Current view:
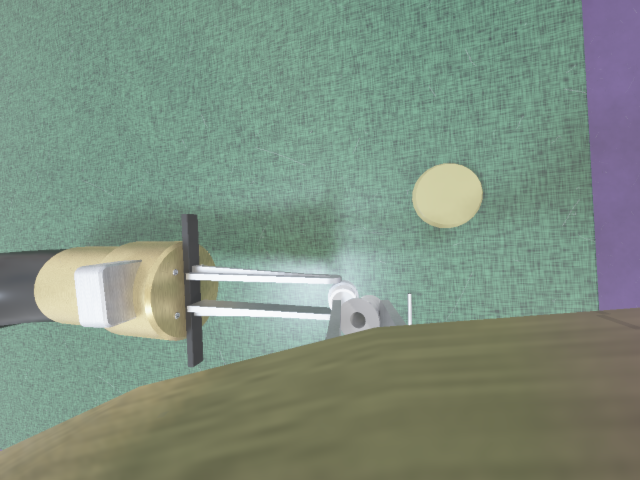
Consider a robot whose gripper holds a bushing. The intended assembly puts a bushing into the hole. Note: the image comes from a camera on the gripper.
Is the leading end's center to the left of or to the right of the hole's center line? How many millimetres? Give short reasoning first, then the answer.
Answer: Leading end at (370, 308), hole at (343, 302)
Gap along the axis ≈ 30.3 mm
Pushed straight in, it lands at (365, 295)
Its miss has a component of 22.6 px to the right
Scale that way ≈ 1.56 px/mm
Offset = 22.6 / 1.56 = 14.5 mm
Answer: Right, 14.5 mm
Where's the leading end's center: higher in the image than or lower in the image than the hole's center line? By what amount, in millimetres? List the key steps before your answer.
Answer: Leading end at (370, 308), hole at (343, 302)
Gap along the axis ≈ 30.3 mm
Pushed straight in, it lands at (365, 295)
Its miss has a component of 8.2 px toward the top of the picture
Scale that way ≈ 1.54 px/mm
Offset = 8.2 / 1.54 = 5.3 mm
Answer: Higher, 5.3 mm
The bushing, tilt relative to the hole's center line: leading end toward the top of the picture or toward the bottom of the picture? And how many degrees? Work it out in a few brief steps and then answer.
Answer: Leading end at (370, 308)
20 mm back along its center line: (359, 319)
If it were straight, that would be at (374, 321)
The difference has a component of 0.9 px toward the top of the picture
At about 2.13 px/mm, that's 0.9 / 2.13 = 0.4 mm
Its tail end leans asin(0.4 / 20) = 1° that way, so its leading end points toward the bottom of the picture
Answer: Down, 1 deg
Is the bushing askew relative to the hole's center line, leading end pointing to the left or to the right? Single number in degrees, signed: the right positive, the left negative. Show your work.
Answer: Leading end at (370, 308)
20 mm back along its center line: (359, 319)
If it were straight, that would be at (374, 321)
The difference has a component of 15.4 px to the left
At about 2.18 px/mm, that's 15.4 / 2.18 = 7.1 mm
Its tail end leans asin(7.1 / 20) = 21° that way, so its leading end points to the right
Answer: 21
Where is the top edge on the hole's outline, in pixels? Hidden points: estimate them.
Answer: (343, 291)
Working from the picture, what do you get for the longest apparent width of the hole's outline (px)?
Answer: 23 px
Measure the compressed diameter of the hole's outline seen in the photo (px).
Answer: 23 px
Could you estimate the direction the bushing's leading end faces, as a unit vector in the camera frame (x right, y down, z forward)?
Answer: [0.43, -0.02, 0.90]
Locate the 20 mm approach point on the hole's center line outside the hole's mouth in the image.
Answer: (343, 312)
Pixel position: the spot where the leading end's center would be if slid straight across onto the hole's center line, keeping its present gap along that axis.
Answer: (343, 317)
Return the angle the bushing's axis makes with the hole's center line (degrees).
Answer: 21 deg
